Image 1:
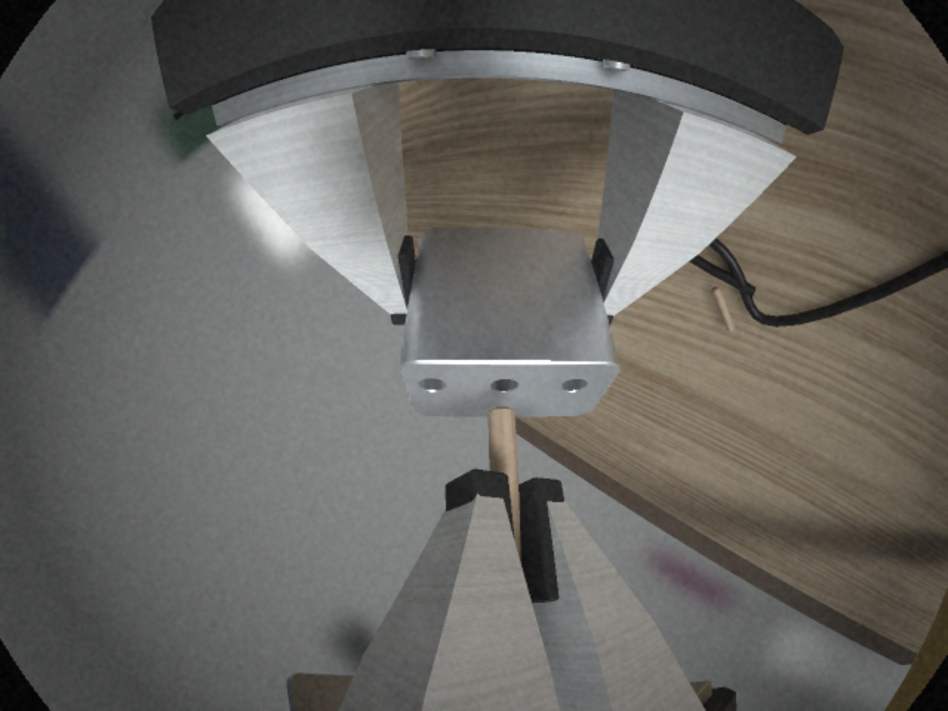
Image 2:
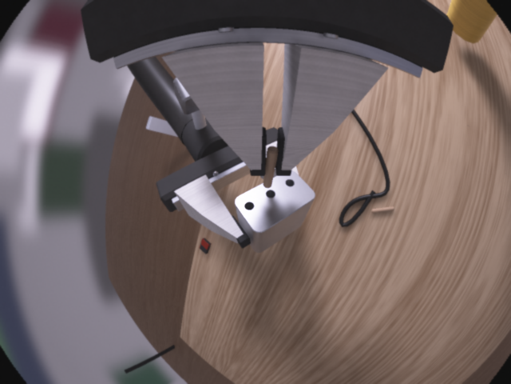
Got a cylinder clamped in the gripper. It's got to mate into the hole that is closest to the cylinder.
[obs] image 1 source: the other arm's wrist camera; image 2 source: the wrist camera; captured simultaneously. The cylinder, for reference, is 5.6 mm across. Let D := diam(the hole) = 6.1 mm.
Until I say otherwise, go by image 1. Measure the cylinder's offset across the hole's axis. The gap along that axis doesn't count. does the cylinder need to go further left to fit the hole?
no

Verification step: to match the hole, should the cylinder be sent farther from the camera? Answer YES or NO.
YES

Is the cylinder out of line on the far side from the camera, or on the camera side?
On the camera side, 2.8 mm.

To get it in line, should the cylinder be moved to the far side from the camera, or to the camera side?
To the far side from the camera, 2.8 mm.
